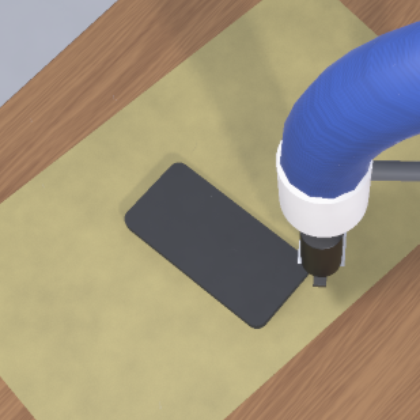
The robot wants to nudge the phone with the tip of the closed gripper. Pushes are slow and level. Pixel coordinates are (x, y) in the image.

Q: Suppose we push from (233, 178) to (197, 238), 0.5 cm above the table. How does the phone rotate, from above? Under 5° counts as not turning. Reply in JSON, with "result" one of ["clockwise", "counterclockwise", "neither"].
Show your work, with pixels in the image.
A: In the image, it goes mostly down.
The center of mass is at (216, 243).
The push's line passes left of the center of mass.
Pushing down, left of the center of mass, turns it counterclockwise.
Answer: {"result": "counterclockwise"}
